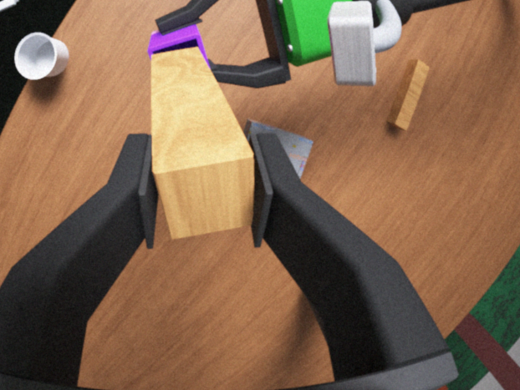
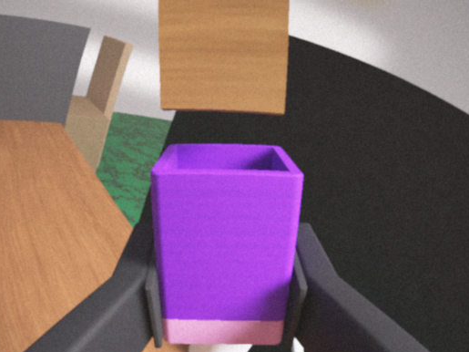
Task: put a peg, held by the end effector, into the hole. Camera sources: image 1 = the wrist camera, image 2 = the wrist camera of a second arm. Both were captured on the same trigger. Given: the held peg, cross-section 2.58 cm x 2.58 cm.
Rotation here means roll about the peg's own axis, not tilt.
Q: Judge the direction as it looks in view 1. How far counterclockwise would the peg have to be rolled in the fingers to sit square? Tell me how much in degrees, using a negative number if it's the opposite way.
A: -7.5

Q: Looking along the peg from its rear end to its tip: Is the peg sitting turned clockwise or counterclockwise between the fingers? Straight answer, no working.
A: counterclockwise
